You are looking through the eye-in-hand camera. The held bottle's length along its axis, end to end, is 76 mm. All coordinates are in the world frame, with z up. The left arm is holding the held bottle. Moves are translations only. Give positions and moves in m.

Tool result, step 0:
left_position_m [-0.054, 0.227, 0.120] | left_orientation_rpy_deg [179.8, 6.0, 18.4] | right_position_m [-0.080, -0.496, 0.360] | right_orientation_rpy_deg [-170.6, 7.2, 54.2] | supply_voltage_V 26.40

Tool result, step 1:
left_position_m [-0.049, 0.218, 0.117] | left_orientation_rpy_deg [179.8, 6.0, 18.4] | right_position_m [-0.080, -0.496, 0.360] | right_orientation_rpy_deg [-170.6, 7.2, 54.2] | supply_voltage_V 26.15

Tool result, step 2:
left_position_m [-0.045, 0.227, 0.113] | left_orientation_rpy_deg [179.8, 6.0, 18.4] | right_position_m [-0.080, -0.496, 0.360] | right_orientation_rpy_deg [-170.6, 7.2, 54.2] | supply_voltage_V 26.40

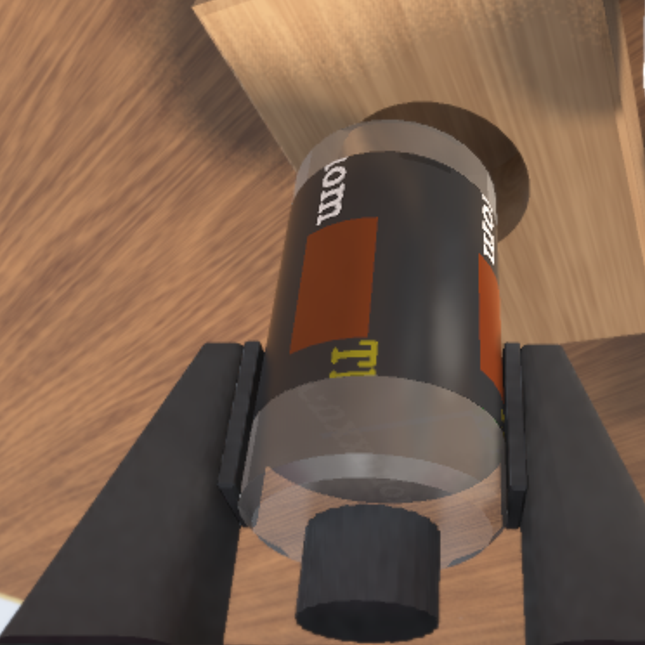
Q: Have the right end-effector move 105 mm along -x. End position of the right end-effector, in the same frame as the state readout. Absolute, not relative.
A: [-0.185, -0.496, 0.360]

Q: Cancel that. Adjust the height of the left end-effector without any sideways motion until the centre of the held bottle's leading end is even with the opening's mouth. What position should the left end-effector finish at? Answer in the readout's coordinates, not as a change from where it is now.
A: [-0.045, 0.227, 0.104]

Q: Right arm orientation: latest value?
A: [-170.6, 7.2, 54.2]

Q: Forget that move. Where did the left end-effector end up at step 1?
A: [-0.049, 0.218, 0.117]
